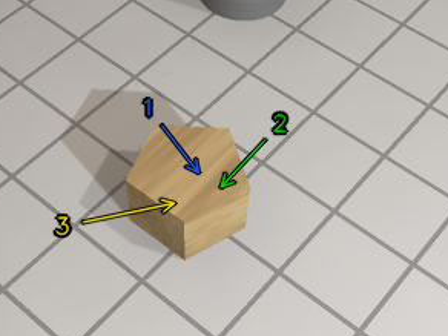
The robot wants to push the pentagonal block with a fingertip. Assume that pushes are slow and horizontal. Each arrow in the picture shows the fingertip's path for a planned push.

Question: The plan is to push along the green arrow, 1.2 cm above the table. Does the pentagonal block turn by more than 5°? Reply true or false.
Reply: true
